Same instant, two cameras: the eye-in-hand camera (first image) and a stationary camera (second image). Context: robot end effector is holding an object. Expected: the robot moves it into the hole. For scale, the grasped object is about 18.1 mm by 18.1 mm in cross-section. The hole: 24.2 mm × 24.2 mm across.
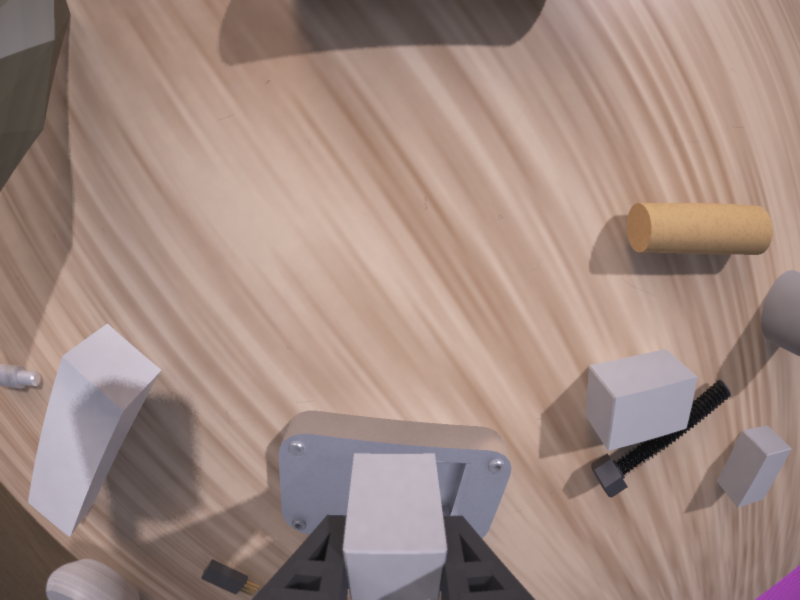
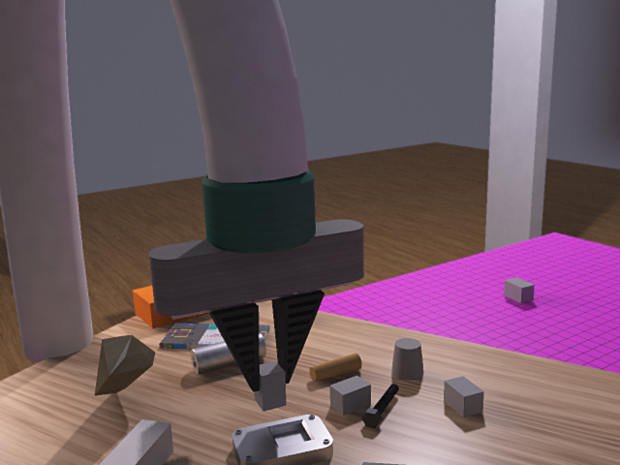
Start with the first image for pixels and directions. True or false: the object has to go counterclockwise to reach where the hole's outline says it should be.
False.
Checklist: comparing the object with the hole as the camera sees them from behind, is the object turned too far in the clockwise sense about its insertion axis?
No
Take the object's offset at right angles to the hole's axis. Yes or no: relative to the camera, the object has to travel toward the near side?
No
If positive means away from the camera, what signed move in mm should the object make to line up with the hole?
+20.9 mm
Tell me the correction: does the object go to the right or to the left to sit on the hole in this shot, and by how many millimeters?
To the right, 6.2 millimeters
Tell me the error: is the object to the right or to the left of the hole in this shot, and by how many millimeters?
To the left, 6.2 millimeters
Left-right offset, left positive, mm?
6.2 mm
